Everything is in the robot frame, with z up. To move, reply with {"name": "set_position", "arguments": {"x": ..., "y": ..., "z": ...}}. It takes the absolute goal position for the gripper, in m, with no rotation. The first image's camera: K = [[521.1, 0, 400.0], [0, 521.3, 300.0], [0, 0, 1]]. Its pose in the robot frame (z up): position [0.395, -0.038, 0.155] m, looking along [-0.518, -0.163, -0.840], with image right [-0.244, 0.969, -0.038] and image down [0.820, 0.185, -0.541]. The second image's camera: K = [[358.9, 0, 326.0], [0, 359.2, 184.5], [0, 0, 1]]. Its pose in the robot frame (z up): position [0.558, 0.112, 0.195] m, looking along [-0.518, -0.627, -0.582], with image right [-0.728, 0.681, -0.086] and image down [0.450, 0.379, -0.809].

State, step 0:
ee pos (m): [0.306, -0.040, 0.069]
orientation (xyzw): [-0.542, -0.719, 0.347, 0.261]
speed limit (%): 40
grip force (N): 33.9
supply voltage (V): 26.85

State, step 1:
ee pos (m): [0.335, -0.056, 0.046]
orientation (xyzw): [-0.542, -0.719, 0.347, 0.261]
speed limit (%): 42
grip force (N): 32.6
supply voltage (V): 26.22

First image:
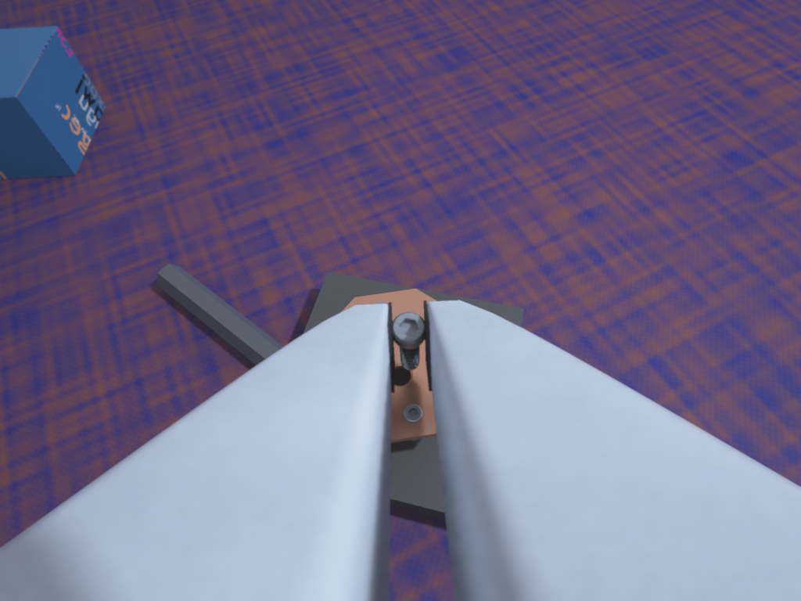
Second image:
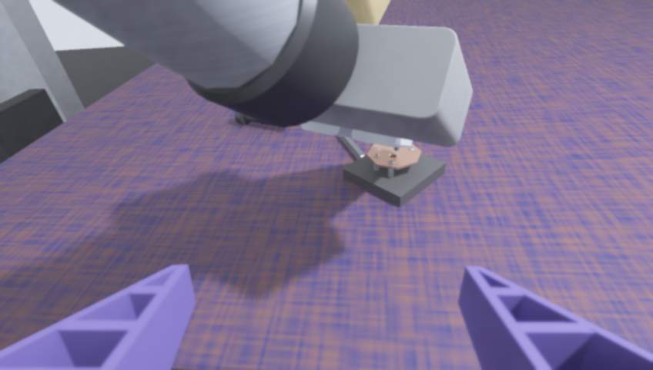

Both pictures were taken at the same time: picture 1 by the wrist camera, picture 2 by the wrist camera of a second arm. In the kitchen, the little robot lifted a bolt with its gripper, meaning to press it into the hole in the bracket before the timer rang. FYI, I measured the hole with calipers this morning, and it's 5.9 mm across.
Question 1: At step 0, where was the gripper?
[0.306, -0.040, 0.069]
